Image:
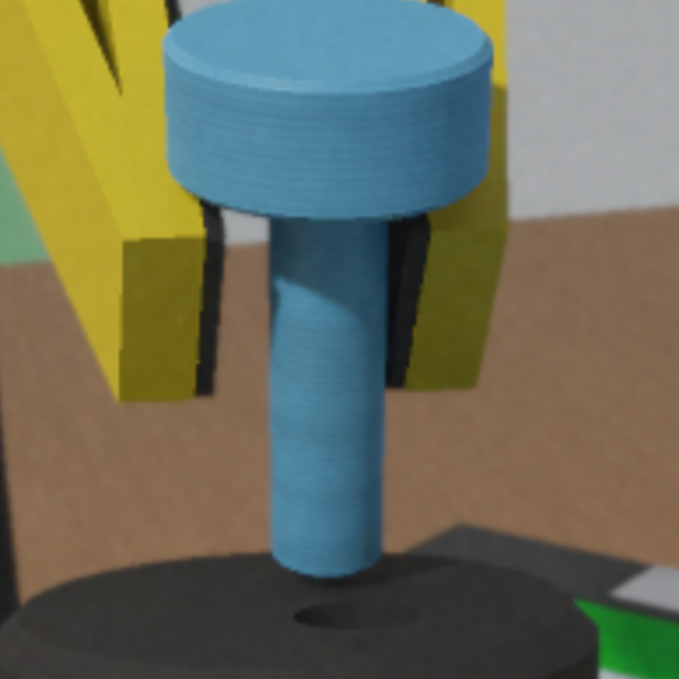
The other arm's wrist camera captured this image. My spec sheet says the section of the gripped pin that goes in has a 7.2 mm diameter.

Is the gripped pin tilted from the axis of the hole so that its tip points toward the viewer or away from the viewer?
away

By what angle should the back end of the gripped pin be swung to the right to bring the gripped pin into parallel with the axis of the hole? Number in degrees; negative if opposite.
-1

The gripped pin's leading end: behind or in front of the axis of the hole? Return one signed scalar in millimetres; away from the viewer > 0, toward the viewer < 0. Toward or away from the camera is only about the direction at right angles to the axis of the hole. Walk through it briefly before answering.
Tip at (327, 553), hole at (356, 615)
Gap along the axis ≈ 1.9 mm
Pushed straight in, it lands at (327, 581)
Its miss has a component of 34.2 px away from the viewer
Scale that way ≈ 3.34 px/mm
Offset = 34.2 / 3.34 = 10.2 mm
=> +10.2

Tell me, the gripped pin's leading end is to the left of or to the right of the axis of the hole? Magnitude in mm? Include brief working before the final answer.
Tip at (327, 553), hole at (356, 615)
Gap along the axis ≈ 1.9 mm
Pushed straight in, it lands at (327, 581)
Its miss has a component of 28.3 px to the left
Scale that way ≈ 15.8 px/mm
Offset = 28.3 / 15.8 = 1.8 mm
=> 1.8 mm left

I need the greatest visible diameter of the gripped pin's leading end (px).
110

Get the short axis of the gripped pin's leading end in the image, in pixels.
53

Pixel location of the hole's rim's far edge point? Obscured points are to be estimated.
(356, 601)

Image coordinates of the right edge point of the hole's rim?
(420, 614)

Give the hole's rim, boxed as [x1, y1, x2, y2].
[293, 601, 419, 629]

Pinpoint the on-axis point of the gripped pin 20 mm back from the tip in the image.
(327, 262)

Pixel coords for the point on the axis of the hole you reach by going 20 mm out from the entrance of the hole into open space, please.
(350, 282)

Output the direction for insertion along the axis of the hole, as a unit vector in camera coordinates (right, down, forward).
[0.01, 0.96, 0.26]

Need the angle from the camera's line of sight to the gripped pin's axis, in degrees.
61

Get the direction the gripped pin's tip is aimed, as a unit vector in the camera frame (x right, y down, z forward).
[-0.02, 0.84, 0.54]

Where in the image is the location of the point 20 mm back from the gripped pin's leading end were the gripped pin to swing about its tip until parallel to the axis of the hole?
(320, 240)
